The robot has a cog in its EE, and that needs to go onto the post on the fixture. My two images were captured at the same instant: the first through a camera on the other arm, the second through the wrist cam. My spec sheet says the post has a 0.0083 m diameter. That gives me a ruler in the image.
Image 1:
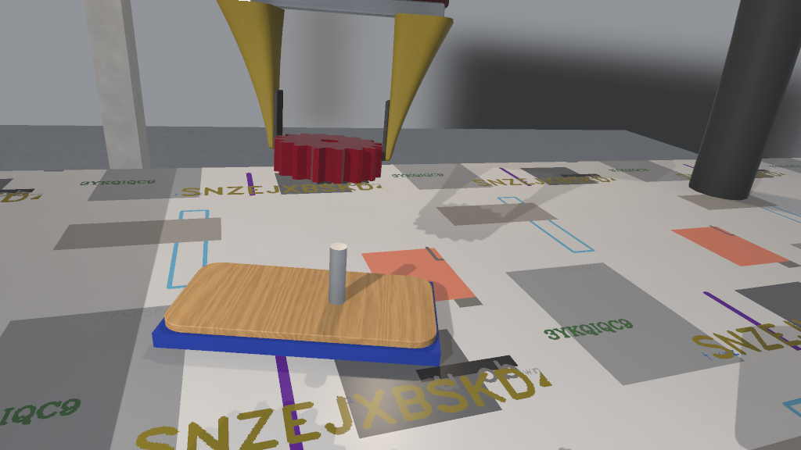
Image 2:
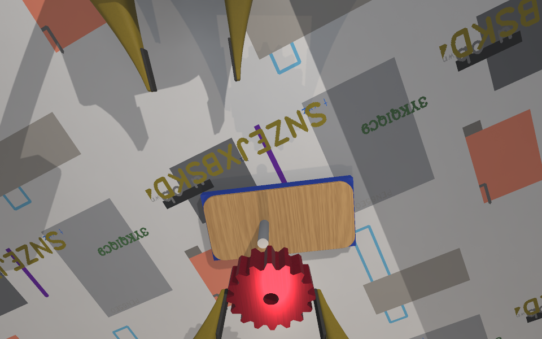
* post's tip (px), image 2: (262, 243)
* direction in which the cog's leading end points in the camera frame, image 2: [0.00, -0.35, 0.93]
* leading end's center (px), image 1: (328, 171)

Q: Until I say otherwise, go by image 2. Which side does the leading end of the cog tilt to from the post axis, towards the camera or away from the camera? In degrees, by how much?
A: 6° towards

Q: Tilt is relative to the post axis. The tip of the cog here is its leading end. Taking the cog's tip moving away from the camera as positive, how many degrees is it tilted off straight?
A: -6°
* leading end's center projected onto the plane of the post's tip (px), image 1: (326, 243)
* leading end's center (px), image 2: (271, 278)
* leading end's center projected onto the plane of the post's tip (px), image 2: (271, 245)
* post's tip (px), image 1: (338, 246)
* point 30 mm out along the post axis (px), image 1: (340, 187)
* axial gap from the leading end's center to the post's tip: 36.5 mm
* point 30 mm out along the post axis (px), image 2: (260, 269)

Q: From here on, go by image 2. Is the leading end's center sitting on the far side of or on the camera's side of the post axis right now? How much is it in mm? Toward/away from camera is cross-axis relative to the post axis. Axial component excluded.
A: 1.0 mm to the far side
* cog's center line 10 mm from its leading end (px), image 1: (329, 150)
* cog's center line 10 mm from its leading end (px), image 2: (271, 292)

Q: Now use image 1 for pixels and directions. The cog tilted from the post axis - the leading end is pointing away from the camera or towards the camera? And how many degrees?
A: 6° towards
